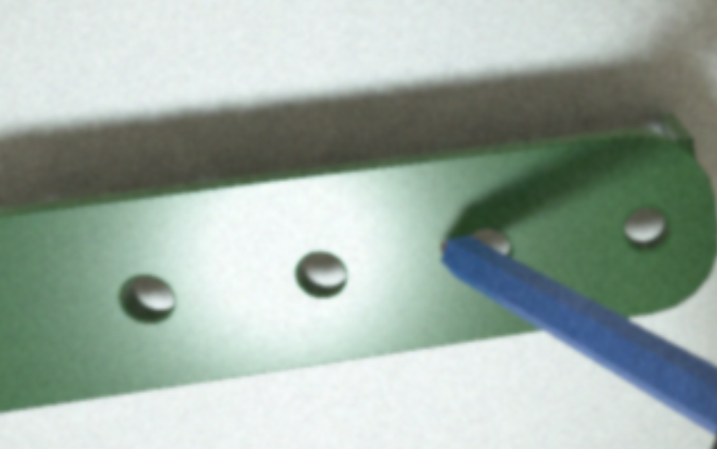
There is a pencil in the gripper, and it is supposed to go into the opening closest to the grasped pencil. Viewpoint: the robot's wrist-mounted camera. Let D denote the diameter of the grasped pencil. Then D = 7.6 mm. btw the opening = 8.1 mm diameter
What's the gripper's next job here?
Swing the pencil's back end 22° to the left, pivoting on its leading end. Shift the pencil 0.0078 m to the right and 0.0023 m toward the bottom of the picture. Then push it straight in.
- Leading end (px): (441, 244)
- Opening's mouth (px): (487, 251)
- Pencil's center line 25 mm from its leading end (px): (493, 274)
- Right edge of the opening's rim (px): (510, 250)
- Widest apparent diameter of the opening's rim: 46 px
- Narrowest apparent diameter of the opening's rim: 43 px
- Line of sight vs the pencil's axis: 22°
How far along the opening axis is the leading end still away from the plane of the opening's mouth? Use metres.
Can't tell exactly when looking along the axis: roughly 0.0000 to 0.0220 m. A side view would settle it.
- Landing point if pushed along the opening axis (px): (442, 241)
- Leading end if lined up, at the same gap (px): (487, 254)
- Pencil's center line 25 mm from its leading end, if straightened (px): (435, 283)
